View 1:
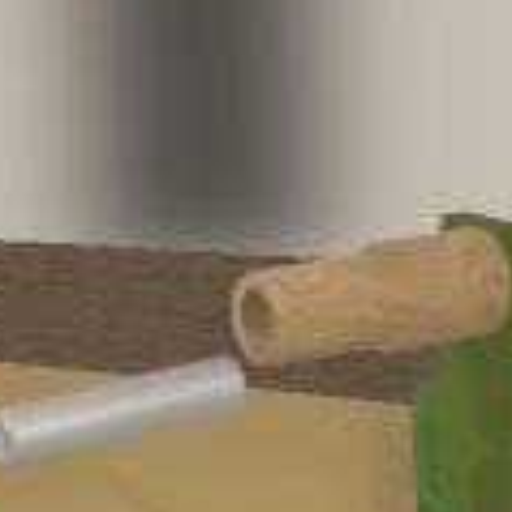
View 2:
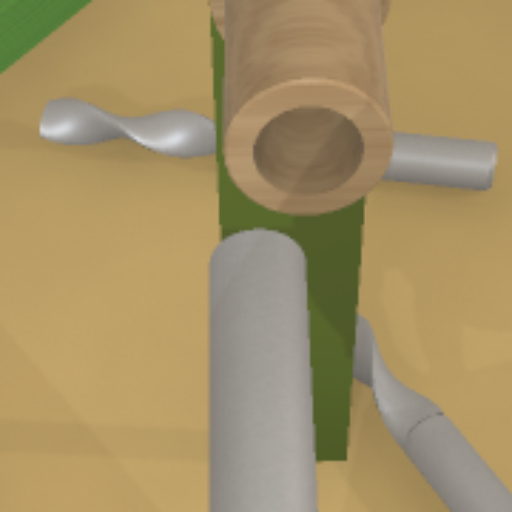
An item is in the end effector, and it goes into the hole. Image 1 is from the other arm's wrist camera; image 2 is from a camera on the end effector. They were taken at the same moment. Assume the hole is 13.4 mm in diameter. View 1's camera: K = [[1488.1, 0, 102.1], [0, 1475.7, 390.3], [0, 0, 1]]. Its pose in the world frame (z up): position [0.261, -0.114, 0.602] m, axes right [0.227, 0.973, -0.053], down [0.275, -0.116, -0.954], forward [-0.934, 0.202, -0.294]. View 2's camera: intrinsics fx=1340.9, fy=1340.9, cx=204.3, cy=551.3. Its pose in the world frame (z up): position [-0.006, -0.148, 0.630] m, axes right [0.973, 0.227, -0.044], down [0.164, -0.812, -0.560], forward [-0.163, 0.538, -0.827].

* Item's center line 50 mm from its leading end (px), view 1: x=23, y=434
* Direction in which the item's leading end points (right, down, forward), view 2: [0.00, -0.85, 0.53]
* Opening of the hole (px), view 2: x=308, y=152
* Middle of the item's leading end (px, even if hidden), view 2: x=257, y=257
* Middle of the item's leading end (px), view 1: x=234, y=382
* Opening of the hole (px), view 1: x=256, y=319
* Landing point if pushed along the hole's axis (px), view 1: x=242, y=380
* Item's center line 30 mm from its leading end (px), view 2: x=261, y=443
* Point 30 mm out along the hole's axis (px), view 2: x=317, y=334

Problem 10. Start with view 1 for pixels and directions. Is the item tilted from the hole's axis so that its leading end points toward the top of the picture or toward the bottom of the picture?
Up
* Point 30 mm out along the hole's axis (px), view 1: x=128, y=342

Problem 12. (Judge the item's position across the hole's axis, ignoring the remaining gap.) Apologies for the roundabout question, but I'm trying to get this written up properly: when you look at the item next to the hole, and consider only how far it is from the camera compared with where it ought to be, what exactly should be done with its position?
Move it closer to the camera

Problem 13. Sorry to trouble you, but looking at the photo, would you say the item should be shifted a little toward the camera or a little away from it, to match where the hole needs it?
toward
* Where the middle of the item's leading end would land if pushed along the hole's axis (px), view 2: x=257, y=247
